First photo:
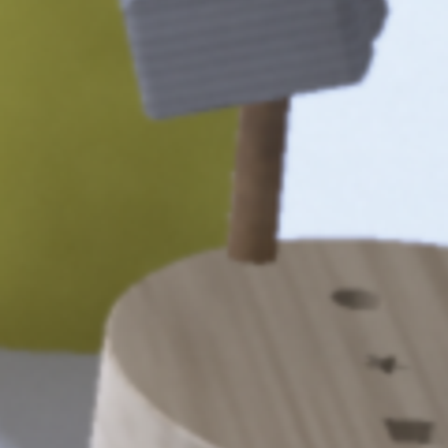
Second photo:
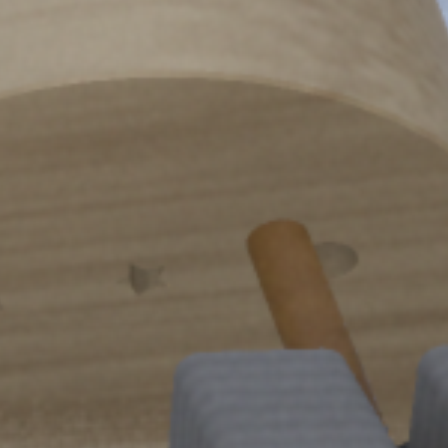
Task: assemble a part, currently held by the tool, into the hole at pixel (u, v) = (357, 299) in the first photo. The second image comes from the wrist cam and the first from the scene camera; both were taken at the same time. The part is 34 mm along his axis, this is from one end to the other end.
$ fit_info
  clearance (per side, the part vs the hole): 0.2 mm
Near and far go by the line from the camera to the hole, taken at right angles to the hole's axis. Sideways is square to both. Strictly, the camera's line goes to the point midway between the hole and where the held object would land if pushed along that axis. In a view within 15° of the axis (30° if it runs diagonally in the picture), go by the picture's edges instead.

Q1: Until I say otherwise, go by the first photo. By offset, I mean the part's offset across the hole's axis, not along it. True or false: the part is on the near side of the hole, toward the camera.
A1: True
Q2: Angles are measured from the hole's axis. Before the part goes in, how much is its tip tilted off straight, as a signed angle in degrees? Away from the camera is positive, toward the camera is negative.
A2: -6.0°
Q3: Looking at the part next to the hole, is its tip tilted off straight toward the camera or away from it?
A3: Its tip is tilted off toward the camera.
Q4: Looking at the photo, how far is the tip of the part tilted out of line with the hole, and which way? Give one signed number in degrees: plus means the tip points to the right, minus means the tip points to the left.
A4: 2.4°
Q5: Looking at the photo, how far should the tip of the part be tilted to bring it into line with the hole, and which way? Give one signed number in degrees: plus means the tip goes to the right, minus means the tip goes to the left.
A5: -2.4°
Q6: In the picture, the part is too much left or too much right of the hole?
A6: Too much left
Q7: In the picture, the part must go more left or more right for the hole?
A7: More right
